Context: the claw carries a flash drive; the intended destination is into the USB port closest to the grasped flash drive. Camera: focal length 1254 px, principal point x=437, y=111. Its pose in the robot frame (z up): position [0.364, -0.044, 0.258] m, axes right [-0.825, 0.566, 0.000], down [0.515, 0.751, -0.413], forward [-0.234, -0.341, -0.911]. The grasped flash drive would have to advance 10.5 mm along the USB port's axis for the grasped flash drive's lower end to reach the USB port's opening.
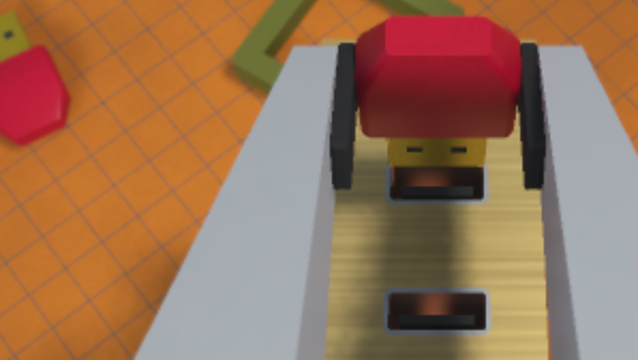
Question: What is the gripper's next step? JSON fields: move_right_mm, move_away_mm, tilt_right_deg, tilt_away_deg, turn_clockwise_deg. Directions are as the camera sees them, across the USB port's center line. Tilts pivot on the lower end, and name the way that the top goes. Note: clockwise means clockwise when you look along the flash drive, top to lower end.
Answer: {"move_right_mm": 0.0, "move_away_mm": -0.2, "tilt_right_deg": 0, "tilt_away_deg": 0, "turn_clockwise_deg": 0}

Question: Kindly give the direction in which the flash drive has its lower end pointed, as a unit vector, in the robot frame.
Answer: [0.01, 0.00, -1.00]

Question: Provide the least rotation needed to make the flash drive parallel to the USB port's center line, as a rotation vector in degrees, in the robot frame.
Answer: [0, 0, 0]
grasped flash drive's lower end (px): x=436, y=150
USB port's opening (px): x=437, y=182
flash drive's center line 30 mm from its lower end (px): x=438, y=39
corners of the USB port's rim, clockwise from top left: x=390, y=165, x=483, y=165, x=484, y=200, x=389, y=200
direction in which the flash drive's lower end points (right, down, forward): [-0.01, 0.41, 0.91]
